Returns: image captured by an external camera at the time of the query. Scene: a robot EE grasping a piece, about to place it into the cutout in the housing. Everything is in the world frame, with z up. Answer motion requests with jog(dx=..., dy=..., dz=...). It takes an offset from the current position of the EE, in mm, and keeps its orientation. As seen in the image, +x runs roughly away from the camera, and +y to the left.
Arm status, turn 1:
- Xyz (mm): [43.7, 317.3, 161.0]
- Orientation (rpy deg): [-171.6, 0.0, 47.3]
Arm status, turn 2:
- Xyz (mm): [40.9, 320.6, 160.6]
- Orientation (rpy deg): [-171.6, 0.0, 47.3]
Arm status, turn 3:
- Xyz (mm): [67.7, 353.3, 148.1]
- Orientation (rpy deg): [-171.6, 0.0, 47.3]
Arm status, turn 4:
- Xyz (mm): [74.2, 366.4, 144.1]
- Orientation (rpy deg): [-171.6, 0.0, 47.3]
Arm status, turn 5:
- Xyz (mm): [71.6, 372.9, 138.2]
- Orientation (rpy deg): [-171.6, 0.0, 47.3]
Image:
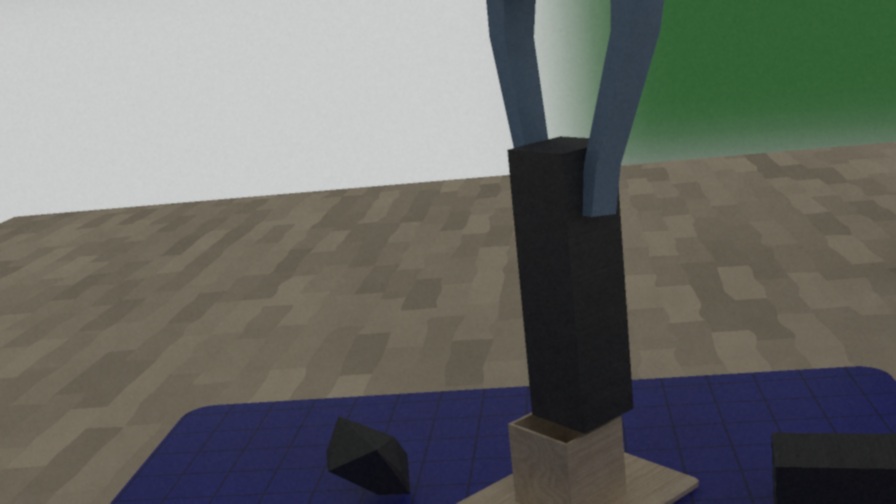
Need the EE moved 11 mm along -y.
jog(dx=0.0, dy=-11.0, dz=0.0)

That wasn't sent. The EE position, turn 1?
[43.7, 317.3, 161.0]
